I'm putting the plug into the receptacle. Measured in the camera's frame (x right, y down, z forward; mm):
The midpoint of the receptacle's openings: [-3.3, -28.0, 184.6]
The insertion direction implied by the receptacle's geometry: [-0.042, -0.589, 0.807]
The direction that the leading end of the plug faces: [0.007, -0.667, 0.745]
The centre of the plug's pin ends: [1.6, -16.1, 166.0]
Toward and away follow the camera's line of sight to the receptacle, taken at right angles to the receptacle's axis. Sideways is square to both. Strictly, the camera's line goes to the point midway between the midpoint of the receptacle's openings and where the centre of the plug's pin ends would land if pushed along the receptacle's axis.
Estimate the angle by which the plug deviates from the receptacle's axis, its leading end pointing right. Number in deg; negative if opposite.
3

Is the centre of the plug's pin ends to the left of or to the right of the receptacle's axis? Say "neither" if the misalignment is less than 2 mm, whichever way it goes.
Right

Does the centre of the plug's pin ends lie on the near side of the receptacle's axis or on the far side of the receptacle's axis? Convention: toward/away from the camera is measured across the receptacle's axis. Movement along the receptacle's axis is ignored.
Near side

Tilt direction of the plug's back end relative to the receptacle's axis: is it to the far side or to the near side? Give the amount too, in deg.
5 degrees to the far side
